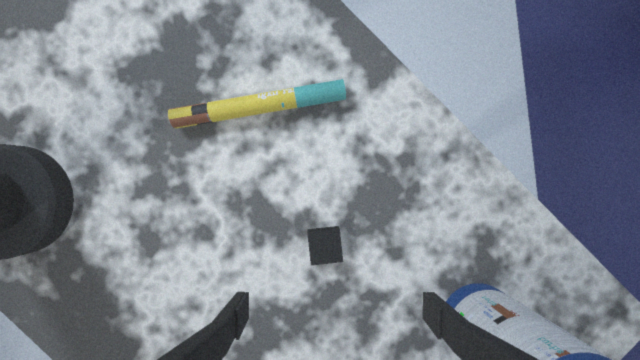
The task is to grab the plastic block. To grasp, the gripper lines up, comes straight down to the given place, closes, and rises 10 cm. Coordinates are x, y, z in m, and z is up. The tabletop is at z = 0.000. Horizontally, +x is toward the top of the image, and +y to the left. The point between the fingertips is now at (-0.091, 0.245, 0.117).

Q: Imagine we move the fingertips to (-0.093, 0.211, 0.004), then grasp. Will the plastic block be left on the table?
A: Yes

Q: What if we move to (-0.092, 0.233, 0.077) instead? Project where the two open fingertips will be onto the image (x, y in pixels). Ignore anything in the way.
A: (285, 275) and (417, 276)

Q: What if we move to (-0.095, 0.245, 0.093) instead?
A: (259, 292) and (405, 292)

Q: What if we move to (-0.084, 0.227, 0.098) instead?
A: (294, 275) and (444, 275)

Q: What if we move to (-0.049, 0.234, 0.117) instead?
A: (274, 210) and (448, 211)

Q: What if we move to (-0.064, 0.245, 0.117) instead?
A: (248, 245) and (422, 246)

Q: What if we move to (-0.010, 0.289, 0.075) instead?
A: (188, 135) and (321, 136)

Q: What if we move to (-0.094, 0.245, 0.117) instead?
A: (250, 312) and (423, 312)
